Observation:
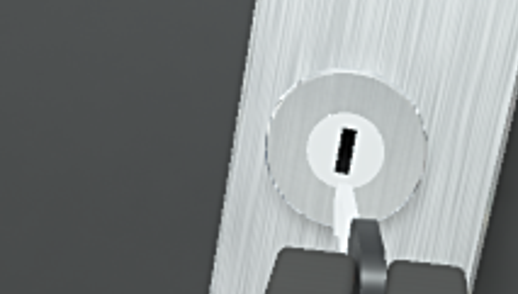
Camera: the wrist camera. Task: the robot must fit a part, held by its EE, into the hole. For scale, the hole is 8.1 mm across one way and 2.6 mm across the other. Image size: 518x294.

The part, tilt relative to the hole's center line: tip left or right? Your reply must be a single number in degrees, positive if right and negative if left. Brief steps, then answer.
Tip at (341, 200)
30 mm back along its center line: (356, 283)
If it were straight, that would be at (327, 267)
The difference has a component of 29.4 px right
At about 7.97 px/mm, that's 29.4 / 7.97 = 3.7 mm
Its rear end leans asin(3.7 / 30) = 7° that way, so its tip points left
Answer: -7
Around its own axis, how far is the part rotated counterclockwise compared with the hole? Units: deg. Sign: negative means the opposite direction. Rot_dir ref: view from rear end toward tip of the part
5
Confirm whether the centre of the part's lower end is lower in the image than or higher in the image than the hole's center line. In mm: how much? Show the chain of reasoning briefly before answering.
Tip at (341, 200), hole at (345, 151)
Gap along the axis ≈ 36.4 mm
Pushed straight in, it lands at (353, 141)
Its miss has a component of 9.6 px up in the image
Scale that way ≈ 5.7 px/mm
Offset = 9.6 / 5.7 = 1.7 mm
Answer: Higher, 1.7 mm
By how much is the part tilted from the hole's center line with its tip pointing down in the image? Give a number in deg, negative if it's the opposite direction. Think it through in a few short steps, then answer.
Tip at (341, 200)
30 mm back along its center line: (356, 283)
If it were straight, that would be at (327, 267)
The difference has a component of 16.7 px down in the image
At about 7.53 px/mm, that's 16.7 / 7.53 = 2.2 mm
Its rear end leans asin(2.2 / 30) = 4° that way, so its tip points up in the image
Answer: -4
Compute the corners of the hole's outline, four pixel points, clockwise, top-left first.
(342, 127), (357, 130), (348, 175), (333, 172)
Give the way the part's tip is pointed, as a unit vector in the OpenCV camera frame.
[-0.12, -0.41, 0.90]
